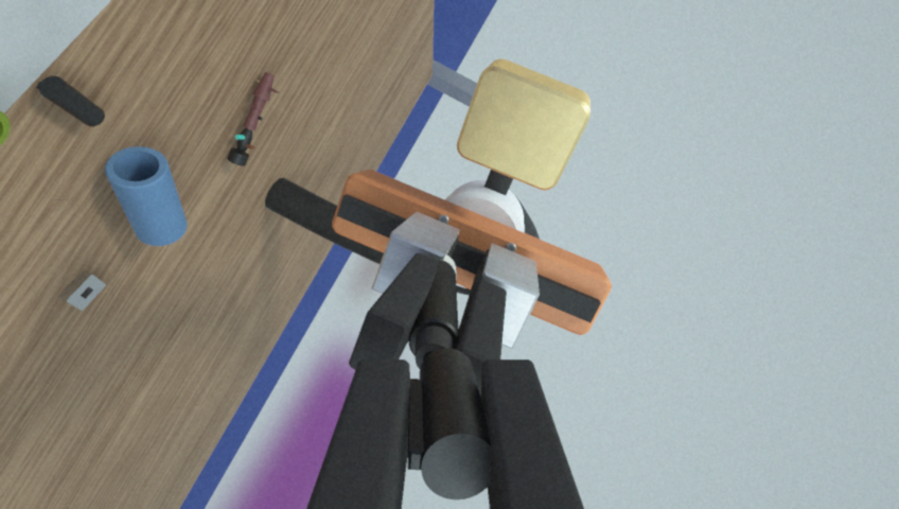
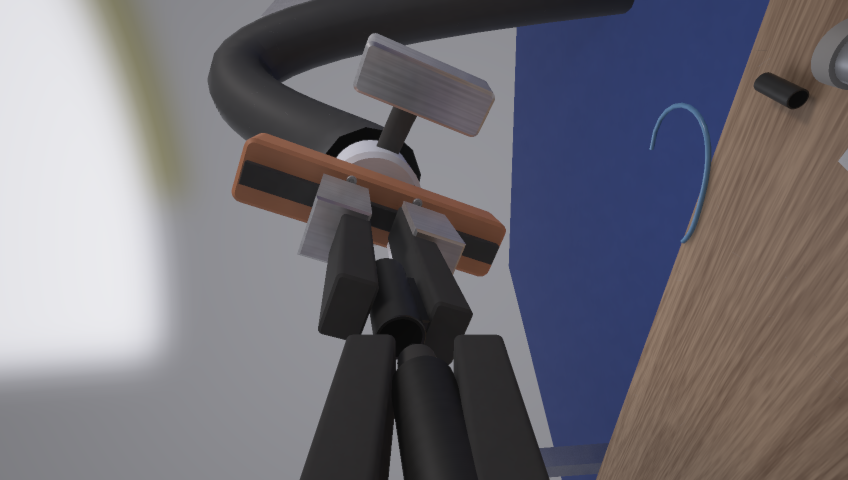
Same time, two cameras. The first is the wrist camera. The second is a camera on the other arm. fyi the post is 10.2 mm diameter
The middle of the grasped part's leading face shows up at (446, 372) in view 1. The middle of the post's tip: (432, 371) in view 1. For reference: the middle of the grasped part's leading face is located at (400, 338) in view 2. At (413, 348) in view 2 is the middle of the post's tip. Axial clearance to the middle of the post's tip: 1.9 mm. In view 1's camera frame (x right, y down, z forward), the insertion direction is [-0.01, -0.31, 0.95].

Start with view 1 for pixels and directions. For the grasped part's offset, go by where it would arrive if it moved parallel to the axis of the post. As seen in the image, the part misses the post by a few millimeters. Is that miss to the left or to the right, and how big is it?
To the right, 3.4 mm

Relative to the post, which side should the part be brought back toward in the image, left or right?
Left

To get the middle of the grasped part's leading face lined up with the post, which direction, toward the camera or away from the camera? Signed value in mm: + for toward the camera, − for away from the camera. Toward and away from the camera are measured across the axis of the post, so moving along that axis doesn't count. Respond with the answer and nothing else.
-0.9

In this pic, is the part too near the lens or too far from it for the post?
Too near

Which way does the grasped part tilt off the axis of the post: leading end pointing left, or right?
left

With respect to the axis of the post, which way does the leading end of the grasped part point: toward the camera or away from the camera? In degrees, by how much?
away, 5°
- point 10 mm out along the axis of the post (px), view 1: (431, 396)
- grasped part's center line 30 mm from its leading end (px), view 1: (457, 452)
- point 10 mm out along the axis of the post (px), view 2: (408, 329)
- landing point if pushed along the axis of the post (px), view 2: (401, 342)
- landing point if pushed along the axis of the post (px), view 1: (446, 368)

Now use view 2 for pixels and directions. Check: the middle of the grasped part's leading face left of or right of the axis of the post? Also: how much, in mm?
left, 2.5 mm

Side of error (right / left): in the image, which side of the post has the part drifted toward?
Left
